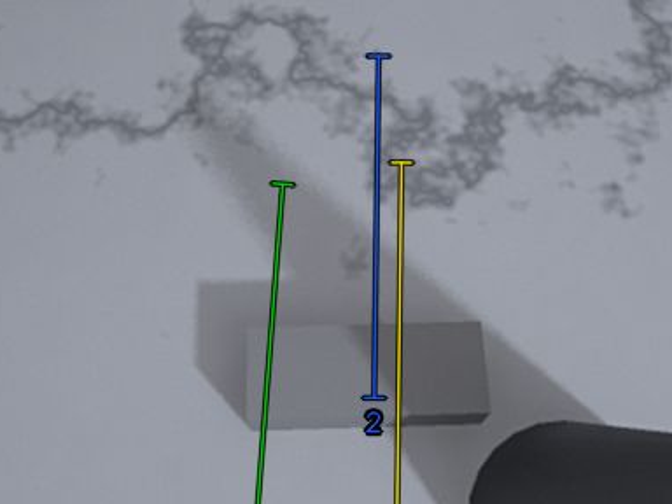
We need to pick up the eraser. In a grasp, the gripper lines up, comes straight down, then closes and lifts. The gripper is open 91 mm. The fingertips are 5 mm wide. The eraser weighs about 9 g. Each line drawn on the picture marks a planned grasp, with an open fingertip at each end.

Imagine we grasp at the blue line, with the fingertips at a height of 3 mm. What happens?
A finger hits the eraser on the way in.
